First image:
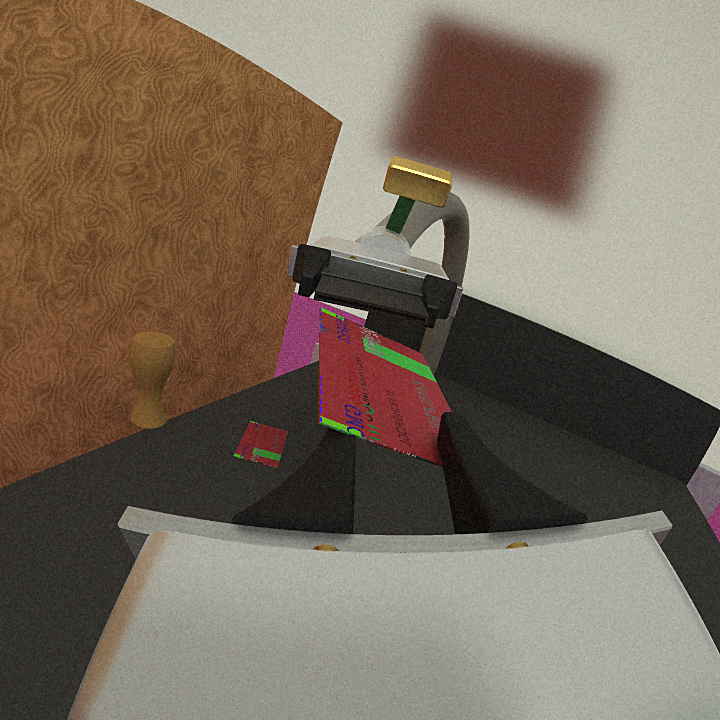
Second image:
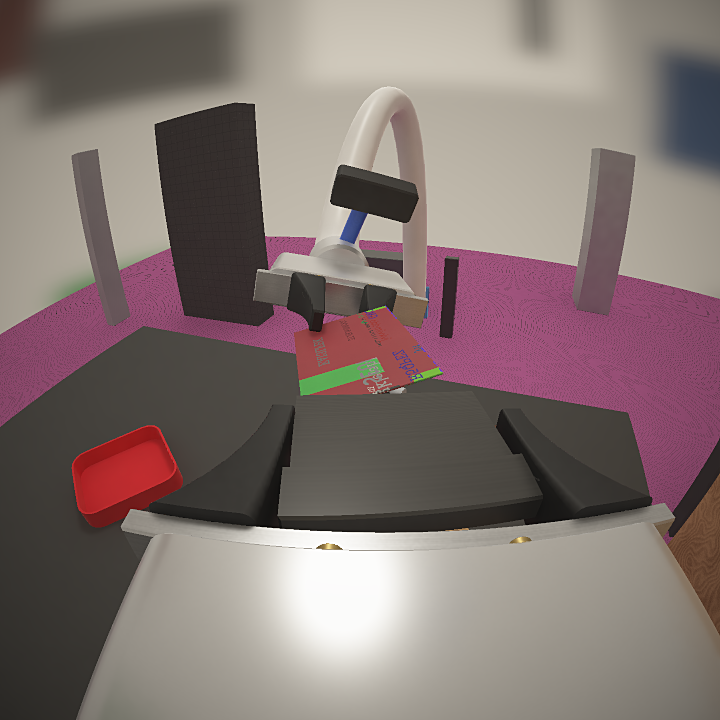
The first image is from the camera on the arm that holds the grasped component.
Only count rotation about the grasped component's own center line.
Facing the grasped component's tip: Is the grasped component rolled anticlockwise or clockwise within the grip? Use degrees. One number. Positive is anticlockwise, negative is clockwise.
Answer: 25.2
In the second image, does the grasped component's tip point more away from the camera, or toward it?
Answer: Toward
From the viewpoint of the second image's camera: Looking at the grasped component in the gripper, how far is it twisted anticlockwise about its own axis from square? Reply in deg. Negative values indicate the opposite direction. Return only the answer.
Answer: 25.2
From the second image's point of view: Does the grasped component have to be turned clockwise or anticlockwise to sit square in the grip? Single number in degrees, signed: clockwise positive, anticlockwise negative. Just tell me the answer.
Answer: 25.2
